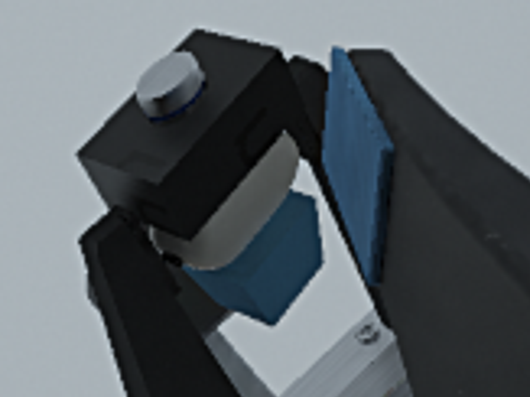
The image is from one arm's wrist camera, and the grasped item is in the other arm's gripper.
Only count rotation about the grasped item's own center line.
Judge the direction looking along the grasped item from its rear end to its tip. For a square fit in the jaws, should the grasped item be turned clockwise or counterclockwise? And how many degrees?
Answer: Counterclockwise, 11°
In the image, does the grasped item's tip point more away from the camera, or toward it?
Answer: Toward
